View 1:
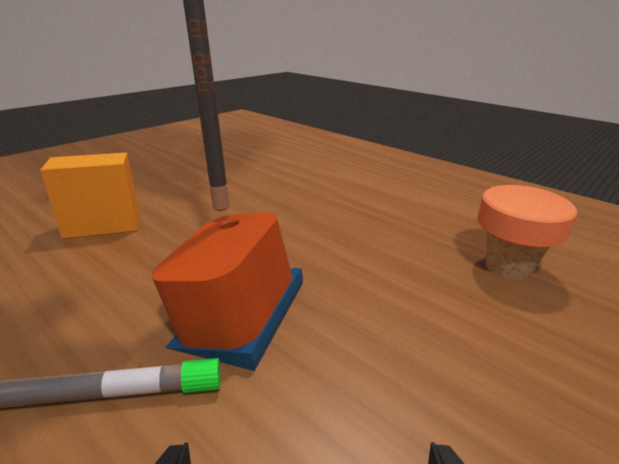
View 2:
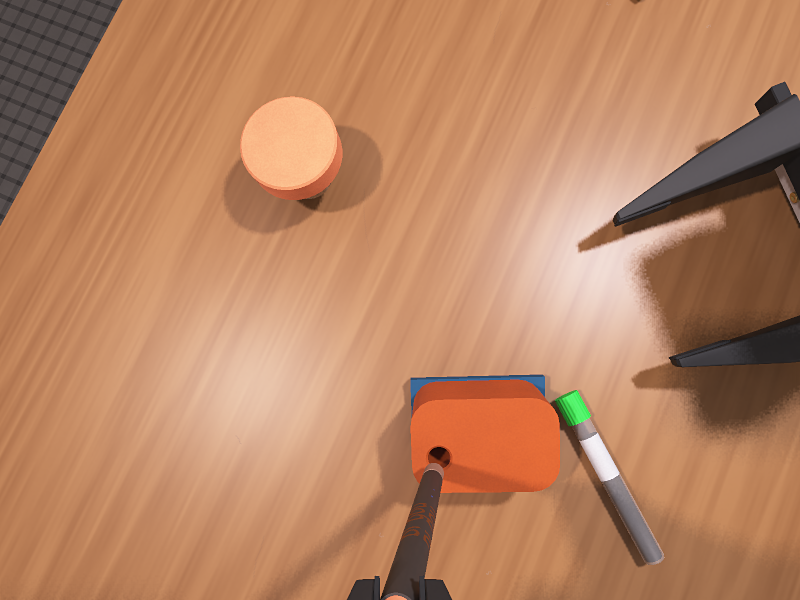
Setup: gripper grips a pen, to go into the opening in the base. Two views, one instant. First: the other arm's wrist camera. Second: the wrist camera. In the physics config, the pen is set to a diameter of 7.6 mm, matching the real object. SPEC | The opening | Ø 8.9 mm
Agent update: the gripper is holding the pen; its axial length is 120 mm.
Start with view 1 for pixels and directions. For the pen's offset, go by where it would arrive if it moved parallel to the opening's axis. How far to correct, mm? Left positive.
-1.0 mm
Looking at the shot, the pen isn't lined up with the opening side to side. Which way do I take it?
Right
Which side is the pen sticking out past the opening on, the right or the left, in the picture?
left
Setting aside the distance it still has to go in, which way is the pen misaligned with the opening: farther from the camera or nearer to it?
Farther
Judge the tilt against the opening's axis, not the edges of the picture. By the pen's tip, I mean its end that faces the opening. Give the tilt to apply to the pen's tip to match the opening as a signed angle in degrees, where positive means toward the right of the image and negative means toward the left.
+9.2°
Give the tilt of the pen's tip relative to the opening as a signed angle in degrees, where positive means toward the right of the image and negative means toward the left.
-9.2°
